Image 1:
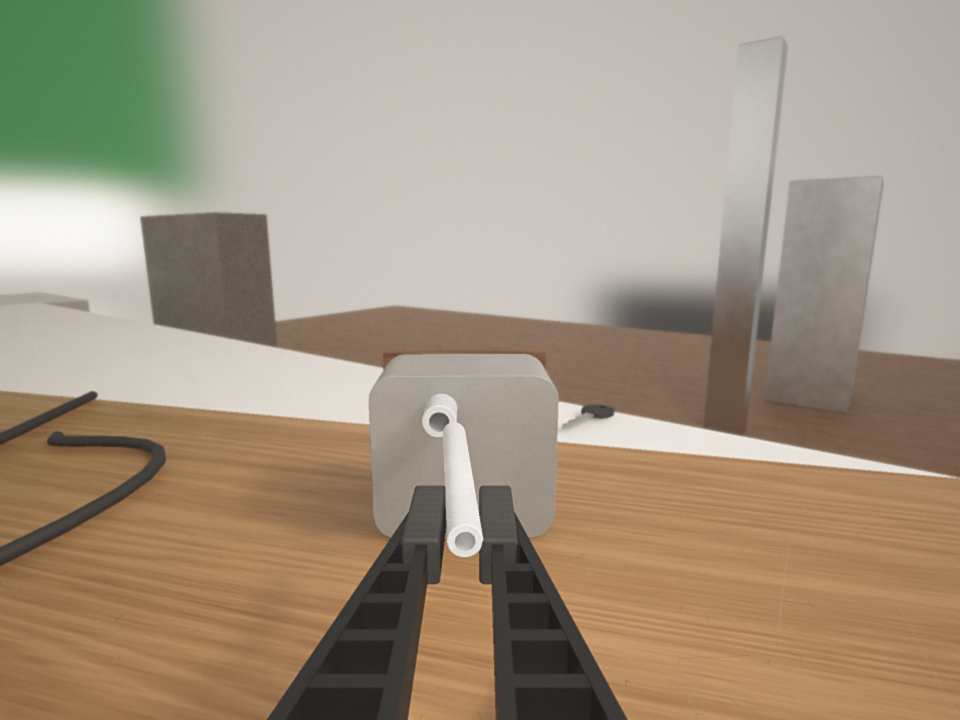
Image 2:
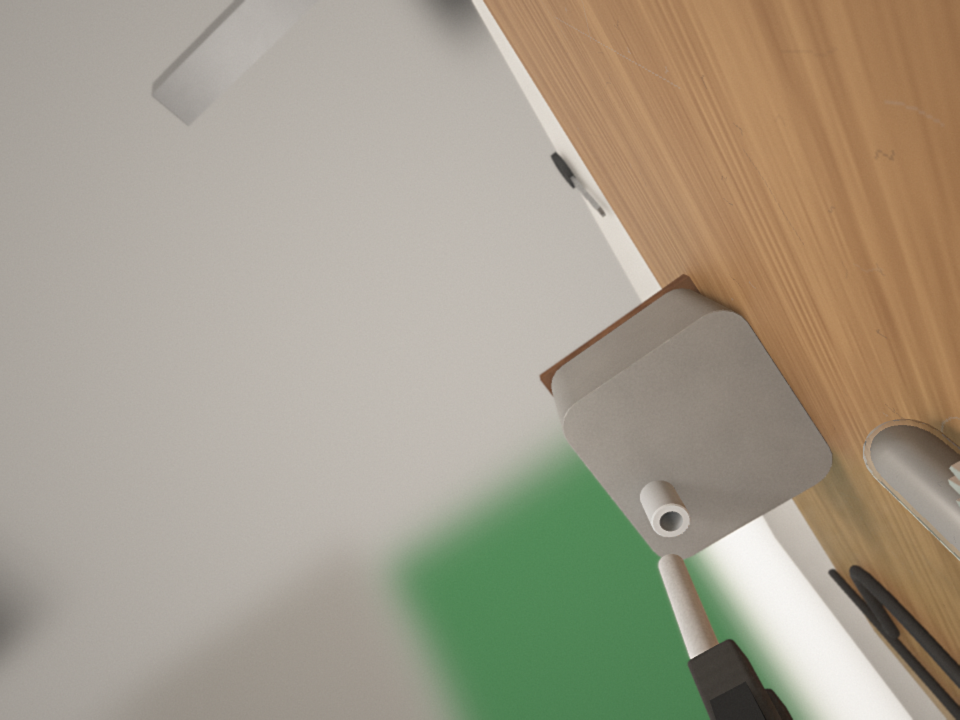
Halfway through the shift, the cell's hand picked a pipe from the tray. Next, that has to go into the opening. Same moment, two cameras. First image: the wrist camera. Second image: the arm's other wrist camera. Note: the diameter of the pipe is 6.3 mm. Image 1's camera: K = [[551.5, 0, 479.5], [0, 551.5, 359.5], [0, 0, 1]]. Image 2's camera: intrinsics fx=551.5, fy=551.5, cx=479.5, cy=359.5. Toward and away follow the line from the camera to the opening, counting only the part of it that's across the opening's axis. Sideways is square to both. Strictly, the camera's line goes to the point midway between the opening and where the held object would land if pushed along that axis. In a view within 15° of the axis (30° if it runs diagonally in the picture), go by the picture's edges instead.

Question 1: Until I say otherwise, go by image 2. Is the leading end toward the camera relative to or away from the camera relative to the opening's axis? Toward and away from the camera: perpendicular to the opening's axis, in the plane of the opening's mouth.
toward

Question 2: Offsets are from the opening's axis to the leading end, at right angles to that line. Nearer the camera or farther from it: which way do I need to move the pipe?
Farther from it.

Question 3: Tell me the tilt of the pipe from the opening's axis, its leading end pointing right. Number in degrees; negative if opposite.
+2

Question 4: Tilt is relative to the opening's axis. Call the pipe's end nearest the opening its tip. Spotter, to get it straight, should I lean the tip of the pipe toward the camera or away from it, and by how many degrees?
Toward the camera, 3°
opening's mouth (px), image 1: x=439, y=422
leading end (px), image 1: x=453, y=433
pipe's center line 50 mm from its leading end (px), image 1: x=462, y=514
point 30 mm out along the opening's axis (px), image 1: x=433, y=458
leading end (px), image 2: x=671, y=565
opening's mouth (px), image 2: x=671, y=521
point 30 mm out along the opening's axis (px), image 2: x=709, y=593
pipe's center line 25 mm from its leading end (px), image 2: x=700, y=640
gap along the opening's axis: 22.0 mm
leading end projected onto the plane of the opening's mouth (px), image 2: x=648, y=515
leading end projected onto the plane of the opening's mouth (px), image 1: x=455, y=409

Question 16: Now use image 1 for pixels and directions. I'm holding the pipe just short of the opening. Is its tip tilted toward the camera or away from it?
Away from the camera.

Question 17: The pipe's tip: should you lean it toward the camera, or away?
toward
